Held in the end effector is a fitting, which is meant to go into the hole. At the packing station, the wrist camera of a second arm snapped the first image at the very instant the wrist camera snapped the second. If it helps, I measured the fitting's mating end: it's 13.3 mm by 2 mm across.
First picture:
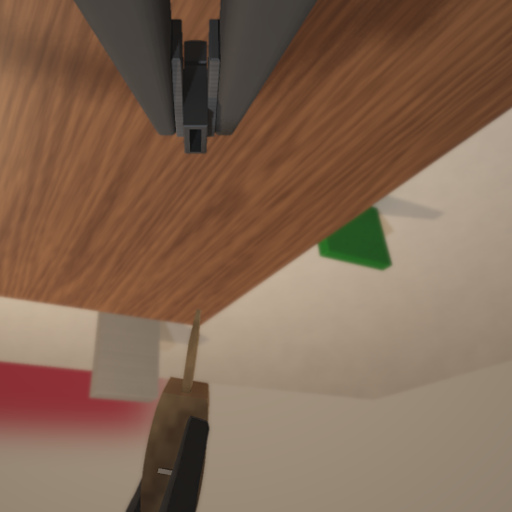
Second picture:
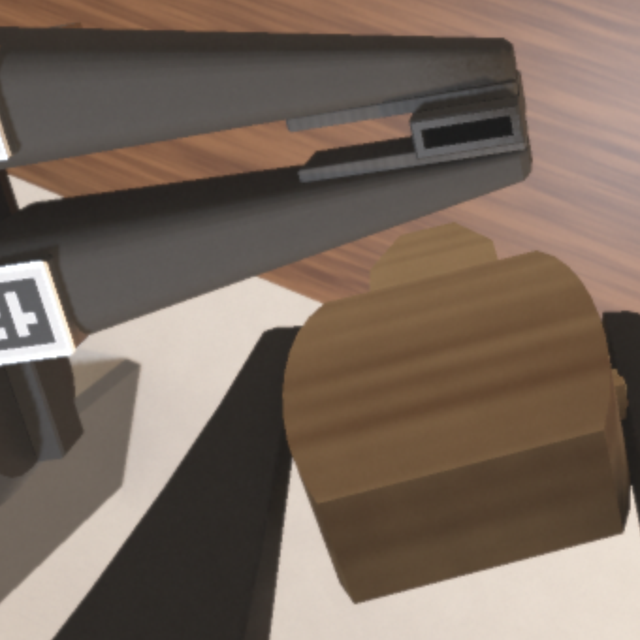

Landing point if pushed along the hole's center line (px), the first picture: (198, 138)
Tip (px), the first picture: (198, 309)
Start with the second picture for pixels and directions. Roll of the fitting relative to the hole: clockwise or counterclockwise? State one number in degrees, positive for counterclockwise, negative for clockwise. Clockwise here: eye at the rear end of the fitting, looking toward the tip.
2
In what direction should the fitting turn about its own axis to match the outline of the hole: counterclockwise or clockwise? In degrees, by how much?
Clockwise, 2°
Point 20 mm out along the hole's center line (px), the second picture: (458, 168)
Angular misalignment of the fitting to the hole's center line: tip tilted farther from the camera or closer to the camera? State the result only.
Closer
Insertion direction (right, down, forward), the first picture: [0.00, -0.93, 0.37]
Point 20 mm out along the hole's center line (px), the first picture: (195, 208)
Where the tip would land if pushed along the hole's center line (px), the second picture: (458, 129)
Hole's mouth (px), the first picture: (195, 140)
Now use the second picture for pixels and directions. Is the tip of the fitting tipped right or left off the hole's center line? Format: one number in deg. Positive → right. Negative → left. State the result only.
-12
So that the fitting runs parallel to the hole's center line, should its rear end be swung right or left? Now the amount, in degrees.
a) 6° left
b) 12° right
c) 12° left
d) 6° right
c
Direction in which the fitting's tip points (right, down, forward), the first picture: [0.15, -0.96, 0.22]
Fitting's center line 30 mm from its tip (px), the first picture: (179, 442)
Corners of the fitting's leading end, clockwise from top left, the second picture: (400, 235), (454, 222), (455, 229), (402, 242)
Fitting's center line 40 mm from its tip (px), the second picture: (470, 483)
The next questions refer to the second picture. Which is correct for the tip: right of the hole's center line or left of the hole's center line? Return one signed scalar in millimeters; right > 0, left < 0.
-1.5
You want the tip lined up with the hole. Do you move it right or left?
Right
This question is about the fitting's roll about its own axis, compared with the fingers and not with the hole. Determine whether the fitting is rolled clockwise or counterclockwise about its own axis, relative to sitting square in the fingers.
Counterclockwise
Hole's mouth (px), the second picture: (467, 132)
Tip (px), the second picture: (428, 232)
